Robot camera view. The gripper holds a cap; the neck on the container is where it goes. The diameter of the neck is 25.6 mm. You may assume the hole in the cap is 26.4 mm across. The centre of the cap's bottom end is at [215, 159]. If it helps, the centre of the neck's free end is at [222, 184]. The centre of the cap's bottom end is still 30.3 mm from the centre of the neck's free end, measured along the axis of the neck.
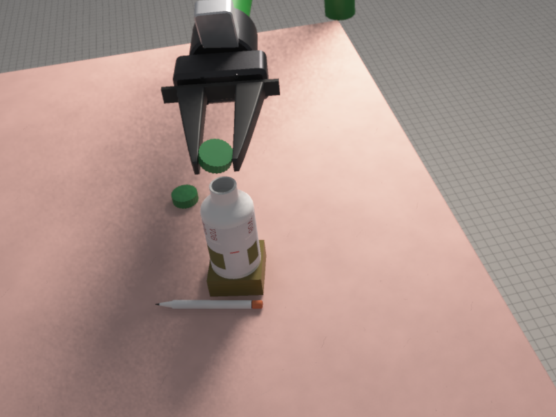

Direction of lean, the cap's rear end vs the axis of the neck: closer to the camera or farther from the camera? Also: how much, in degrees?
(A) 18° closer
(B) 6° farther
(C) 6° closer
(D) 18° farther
A

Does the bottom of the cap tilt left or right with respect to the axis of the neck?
Left

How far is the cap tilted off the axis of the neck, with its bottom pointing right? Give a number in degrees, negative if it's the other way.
-11
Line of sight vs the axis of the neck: 50°
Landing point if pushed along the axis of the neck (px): [219, 185]
